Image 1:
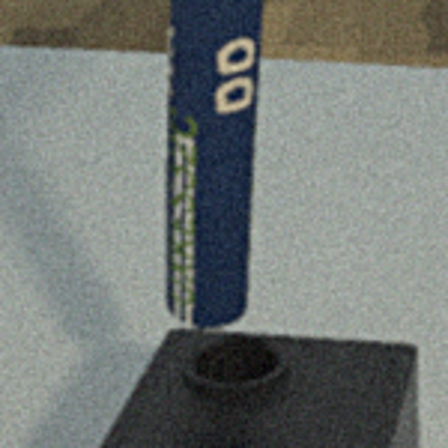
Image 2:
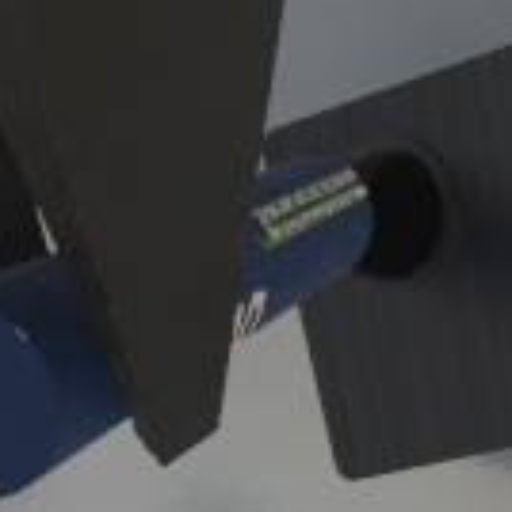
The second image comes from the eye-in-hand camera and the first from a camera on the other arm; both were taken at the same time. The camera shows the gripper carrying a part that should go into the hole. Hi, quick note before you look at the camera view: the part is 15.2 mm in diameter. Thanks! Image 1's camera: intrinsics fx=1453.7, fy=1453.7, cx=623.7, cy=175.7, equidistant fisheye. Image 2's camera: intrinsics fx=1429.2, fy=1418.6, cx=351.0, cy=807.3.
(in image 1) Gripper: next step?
Tilt the part's rear end 4° to the left and 12° further from the camera, pivoting on its leading end. Move the part 4.2 mm to the right and 2.3 mm nearer to the camera. Then slide it straight in.
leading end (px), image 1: (207, 302)
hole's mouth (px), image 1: (234, 359)
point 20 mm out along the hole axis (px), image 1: (227, 262)
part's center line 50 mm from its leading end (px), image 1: (214, 63)
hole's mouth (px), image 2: (384, 215)
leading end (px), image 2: (316, 217)
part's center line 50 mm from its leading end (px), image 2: (180, 289)
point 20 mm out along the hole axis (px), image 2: (319, 215)
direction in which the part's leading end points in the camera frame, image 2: [0.26, -0.49, 0.83]
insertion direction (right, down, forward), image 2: [0.42, -0.35, 0.84]
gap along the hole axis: 11.2 mm
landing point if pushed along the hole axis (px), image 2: (352, 217)
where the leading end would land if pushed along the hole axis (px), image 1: (211, 355)

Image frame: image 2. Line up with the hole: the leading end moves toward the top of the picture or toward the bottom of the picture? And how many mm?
up, 0.3 mm

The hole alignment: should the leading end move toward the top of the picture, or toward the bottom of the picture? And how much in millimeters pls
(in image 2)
up, 0.3 mm

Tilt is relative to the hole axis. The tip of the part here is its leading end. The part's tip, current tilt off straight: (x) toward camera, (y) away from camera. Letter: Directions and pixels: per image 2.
y

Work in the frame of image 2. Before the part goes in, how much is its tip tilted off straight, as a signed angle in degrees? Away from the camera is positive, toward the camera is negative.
+10°
